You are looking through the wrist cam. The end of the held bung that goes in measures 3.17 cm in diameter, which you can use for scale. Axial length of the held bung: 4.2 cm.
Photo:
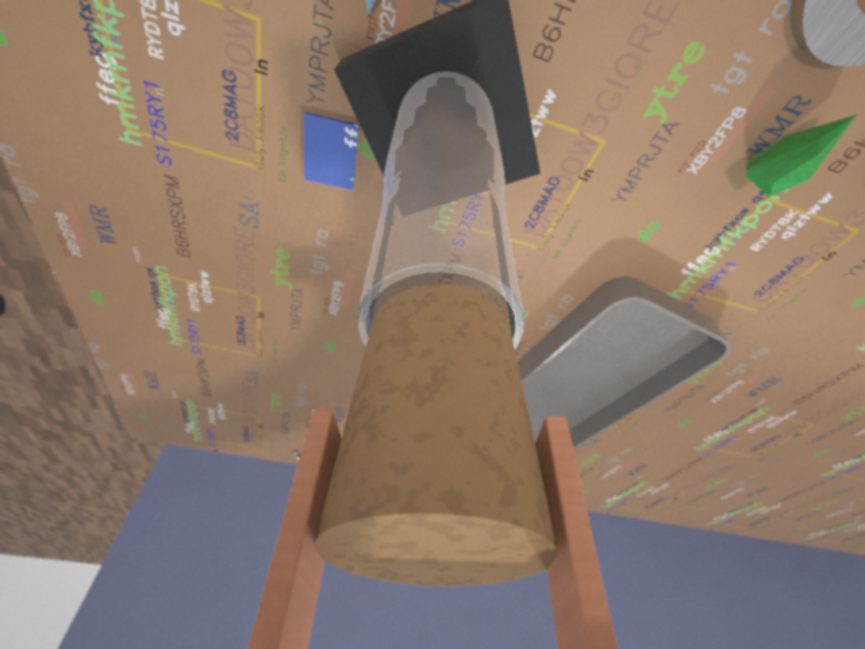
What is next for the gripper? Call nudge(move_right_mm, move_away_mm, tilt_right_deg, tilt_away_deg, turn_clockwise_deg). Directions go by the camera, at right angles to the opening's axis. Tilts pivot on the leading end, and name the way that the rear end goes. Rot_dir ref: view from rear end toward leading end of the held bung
nudge(-0.1, -0.1, 0, 0, 0)
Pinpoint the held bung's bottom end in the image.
x=440, y=336
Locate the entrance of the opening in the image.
x=440, y=331
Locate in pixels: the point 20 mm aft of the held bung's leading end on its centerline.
x=438, y=419
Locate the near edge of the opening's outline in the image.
x=441, y=272
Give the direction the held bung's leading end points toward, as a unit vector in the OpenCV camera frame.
[0.03, -0.72, 0.70]
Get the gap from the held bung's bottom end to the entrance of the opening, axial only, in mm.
1.6
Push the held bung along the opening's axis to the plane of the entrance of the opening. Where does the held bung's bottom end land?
x=440, y=331
